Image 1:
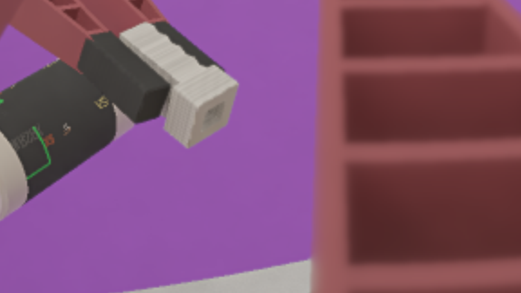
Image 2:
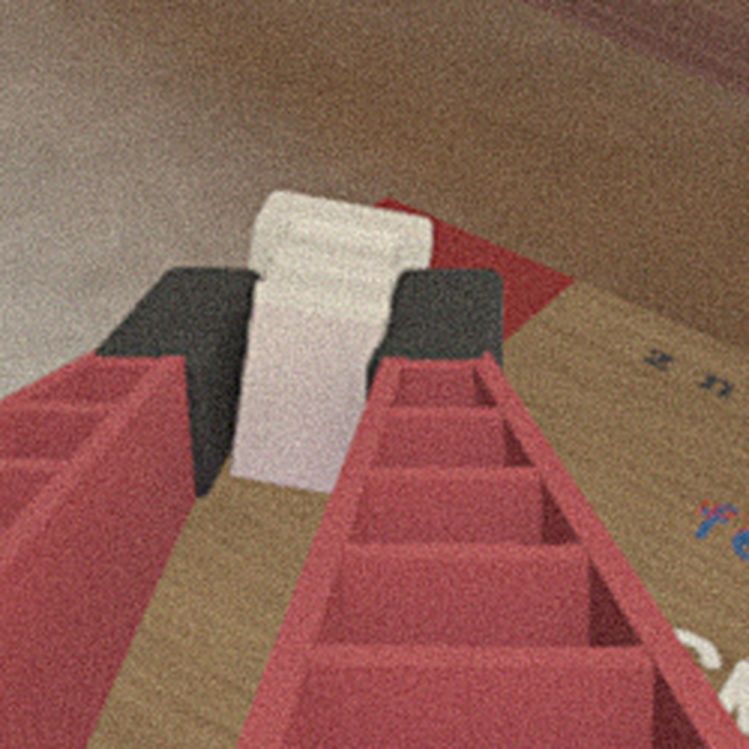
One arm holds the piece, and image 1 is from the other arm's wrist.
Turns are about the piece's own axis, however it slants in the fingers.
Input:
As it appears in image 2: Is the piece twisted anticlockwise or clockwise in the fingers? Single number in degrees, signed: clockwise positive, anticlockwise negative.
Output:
11.6

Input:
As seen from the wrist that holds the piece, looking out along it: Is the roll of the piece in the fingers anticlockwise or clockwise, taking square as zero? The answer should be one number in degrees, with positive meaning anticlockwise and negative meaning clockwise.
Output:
-11.6

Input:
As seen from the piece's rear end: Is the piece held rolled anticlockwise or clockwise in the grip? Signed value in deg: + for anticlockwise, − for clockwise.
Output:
-11.6
